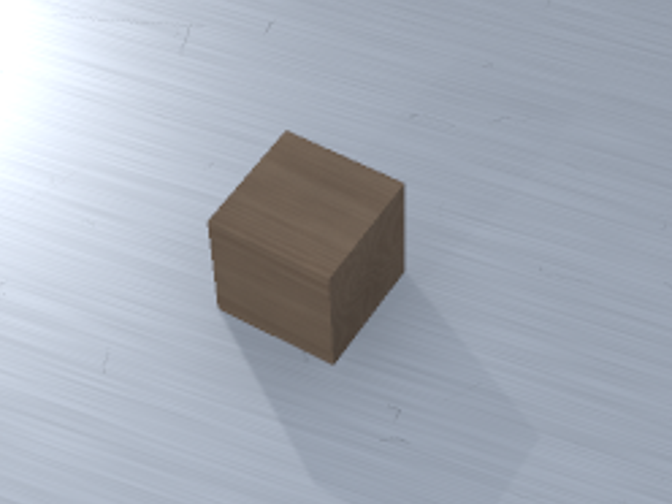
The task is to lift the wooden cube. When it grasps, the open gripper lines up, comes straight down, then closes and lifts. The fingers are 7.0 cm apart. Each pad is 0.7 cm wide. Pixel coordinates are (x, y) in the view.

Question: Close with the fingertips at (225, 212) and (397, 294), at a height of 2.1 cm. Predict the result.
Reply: It's held firmly, and lifts cleanly.
